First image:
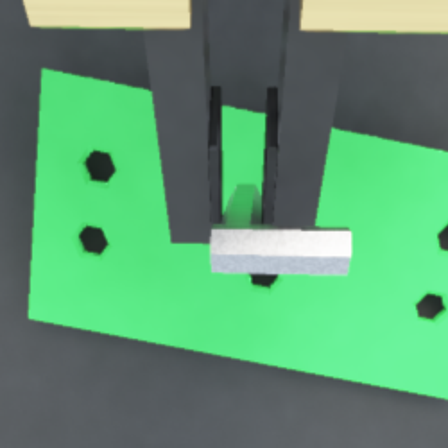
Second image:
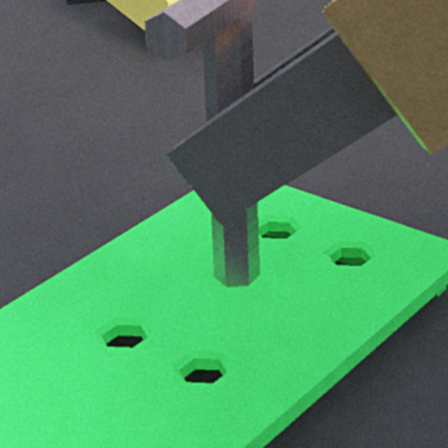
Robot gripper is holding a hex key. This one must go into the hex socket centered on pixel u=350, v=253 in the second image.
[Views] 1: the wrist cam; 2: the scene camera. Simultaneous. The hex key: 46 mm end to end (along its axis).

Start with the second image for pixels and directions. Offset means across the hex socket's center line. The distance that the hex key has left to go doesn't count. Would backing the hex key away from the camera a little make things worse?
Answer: No
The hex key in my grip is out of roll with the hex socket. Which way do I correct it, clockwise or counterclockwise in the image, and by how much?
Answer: Clockwise, by 10°.
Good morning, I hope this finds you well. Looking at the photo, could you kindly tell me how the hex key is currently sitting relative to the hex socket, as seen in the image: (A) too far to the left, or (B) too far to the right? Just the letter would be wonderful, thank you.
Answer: A
